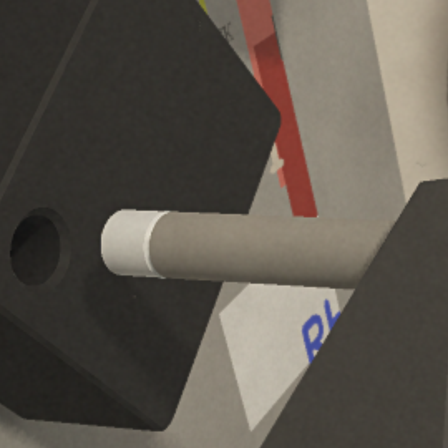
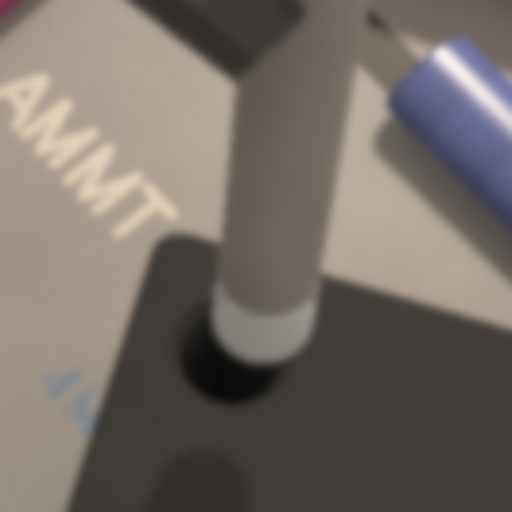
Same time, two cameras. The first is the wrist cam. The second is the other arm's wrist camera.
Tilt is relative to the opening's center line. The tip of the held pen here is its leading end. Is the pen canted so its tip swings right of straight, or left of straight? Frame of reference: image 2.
Right
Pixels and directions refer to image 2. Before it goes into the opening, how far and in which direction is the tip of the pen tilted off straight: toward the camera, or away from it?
2° toward the camera
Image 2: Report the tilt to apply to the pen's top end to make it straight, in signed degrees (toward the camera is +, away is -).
+2°
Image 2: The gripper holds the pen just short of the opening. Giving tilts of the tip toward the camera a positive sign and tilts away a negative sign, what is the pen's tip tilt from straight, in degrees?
+2°
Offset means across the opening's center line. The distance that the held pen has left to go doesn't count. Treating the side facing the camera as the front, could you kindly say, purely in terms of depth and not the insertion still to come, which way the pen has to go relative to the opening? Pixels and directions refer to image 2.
Toward the back
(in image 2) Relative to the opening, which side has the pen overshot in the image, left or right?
Right
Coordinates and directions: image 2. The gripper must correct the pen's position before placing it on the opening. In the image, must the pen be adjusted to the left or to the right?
To the left
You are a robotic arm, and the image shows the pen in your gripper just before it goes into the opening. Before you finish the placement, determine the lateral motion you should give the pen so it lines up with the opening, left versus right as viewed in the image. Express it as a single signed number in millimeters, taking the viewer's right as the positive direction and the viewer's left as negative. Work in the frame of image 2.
-2.7 mm
